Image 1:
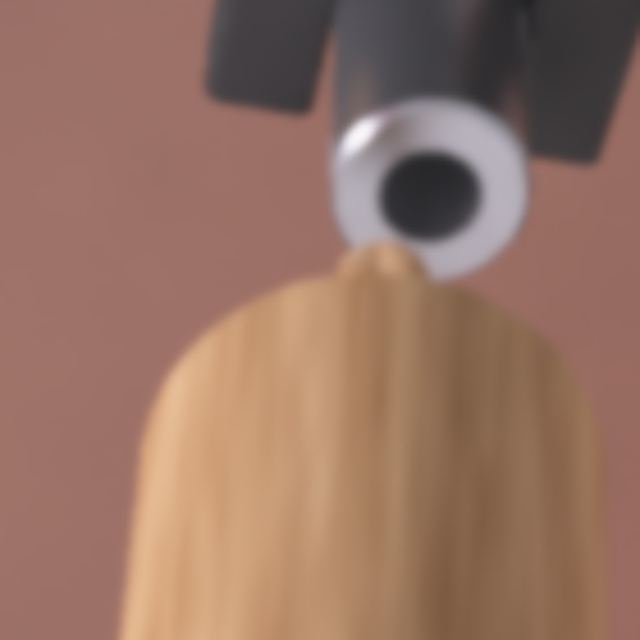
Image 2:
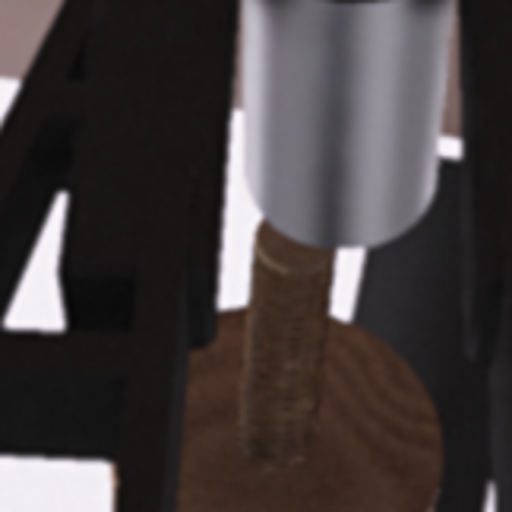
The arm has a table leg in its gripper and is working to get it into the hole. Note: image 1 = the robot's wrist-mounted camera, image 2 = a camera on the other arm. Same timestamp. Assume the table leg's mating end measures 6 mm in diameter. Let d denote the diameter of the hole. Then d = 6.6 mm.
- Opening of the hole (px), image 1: (430, 197)
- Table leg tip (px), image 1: (383, 284)
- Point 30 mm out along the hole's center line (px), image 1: (431, 520)
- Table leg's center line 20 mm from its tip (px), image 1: (372, 468)
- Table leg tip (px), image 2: (296, 237)
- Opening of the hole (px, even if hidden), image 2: (339, 172)
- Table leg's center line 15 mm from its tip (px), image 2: (281, 378)
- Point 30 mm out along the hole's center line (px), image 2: (325, 417)
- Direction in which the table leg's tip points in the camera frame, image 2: [0.05, -0.80, -0.60]
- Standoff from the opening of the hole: 8.4 mm
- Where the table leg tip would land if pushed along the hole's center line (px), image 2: (298, 160)
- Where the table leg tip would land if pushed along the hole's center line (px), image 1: (384, 201)

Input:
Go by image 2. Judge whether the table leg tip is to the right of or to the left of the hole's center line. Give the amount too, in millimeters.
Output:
2.6 mm left

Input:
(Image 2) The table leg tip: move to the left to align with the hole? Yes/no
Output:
No

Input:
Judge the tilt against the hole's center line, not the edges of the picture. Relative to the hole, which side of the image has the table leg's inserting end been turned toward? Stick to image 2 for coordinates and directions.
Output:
Right

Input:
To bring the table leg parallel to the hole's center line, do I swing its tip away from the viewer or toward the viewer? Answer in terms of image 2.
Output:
Toward

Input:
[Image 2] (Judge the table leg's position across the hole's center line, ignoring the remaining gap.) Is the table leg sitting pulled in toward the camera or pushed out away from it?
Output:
Pushed out away from the camera, 0.8 mm.

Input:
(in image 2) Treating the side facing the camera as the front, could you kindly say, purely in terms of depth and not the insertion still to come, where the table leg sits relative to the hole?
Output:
Behind it
